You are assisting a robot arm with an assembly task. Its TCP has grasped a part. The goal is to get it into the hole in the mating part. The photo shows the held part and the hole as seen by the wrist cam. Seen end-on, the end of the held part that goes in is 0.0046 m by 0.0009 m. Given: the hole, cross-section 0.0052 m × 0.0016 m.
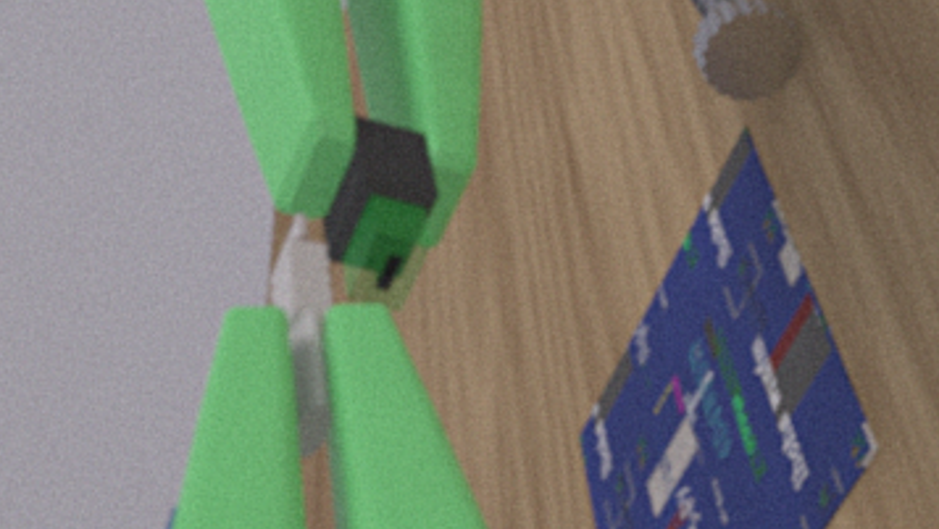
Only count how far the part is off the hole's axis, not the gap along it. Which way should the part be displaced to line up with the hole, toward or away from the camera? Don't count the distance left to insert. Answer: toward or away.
away

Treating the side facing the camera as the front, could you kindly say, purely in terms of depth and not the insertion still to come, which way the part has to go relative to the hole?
Toward the back

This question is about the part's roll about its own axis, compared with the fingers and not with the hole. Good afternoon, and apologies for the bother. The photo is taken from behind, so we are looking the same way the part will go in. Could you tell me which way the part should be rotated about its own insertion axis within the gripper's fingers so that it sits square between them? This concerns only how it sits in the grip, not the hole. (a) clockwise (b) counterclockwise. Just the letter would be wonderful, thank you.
b

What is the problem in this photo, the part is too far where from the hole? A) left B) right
A
